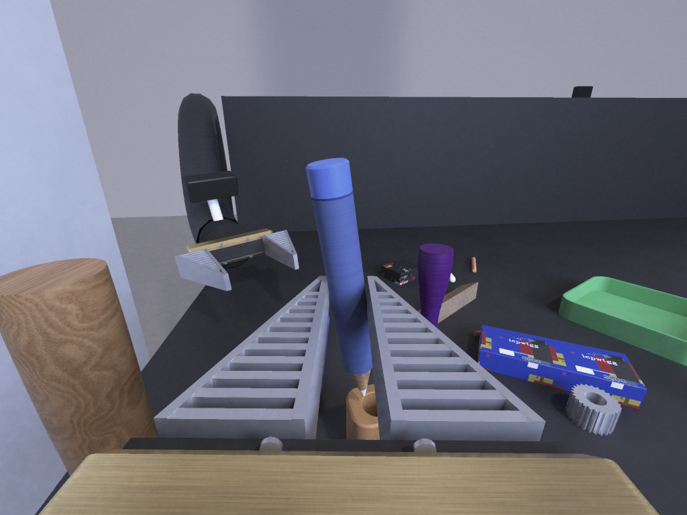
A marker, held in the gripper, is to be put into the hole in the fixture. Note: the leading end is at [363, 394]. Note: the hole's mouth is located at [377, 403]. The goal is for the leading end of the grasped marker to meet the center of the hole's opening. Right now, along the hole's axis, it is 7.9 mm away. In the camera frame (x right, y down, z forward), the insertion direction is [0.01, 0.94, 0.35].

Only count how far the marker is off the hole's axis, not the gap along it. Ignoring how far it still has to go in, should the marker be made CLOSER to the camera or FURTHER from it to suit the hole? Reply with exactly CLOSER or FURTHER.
FURTHER

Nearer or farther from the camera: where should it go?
farther

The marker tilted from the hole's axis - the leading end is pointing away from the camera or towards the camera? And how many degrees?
away, 7°

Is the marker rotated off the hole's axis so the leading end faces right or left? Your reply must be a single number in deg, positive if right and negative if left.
7

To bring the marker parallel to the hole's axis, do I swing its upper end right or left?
right

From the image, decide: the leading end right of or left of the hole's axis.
left

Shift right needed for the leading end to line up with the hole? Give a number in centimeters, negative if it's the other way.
0.87
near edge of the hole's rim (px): [377, 415]
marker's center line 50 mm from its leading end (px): [354, 333]
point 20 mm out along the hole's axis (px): [377, 378]
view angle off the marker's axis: 40°
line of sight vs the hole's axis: 44°
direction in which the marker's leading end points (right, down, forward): [0.14, 0.89, 0.44]
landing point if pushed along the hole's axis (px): [363, 404]
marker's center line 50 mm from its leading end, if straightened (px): [364, 327]
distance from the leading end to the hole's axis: 0.89 cm
